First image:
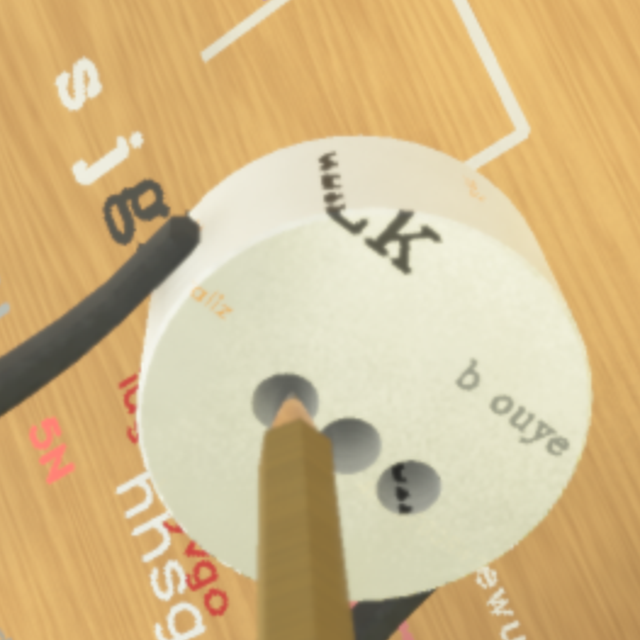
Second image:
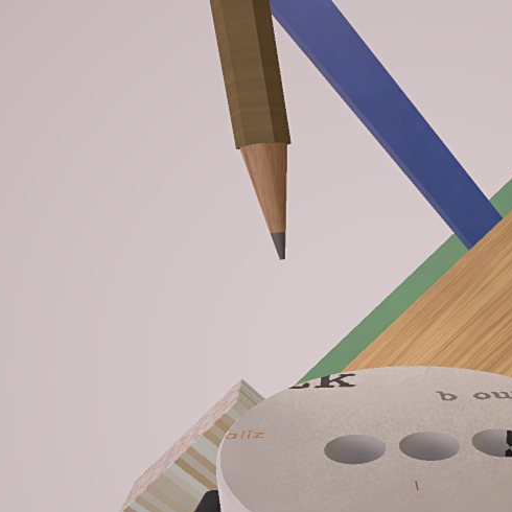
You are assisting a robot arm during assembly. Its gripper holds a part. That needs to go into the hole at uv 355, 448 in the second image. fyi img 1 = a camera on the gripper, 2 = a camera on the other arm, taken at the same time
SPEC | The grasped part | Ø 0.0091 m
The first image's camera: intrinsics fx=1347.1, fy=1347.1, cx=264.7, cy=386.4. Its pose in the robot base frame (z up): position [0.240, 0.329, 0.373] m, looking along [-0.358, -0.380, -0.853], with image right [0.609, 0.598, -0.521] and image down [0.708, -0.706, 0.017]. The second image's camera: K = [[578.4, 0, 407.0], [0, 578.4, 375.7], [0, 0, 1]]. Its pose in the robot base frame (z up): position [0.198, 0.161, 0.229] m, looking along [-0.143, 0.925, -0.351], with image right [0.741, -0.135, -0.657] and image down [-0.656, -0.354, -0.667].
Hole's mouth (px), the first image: [285, 402]
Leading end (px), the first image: [291, 396]
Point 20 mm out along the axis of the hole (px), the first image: [289, 472]
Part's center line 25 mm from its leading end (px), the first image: [295, 476]
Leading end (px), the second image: [282, 259]
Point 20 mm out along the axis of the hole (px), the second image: [352, 337]
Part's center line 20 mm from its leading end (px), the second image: [262, 137]
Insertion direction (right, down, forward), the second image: [-0.01, 0.93, 0.36]
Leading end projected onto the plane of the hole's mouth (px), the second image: [293, 415]
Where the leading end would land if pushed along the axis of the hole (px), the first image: [285, 296]
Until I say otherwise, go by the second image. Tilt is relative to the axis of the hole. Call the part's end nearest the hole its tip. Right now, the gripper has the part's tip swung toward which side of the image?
Right
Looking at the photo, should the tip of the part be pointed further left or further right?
It should be pointed further left.
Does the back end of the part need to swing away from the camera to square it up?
No
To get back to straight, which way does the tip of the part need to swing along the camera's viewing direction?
Away from the camera
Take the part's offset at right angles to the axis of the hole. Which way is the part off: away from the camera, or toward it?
away
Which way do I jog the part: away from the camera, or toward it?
toward
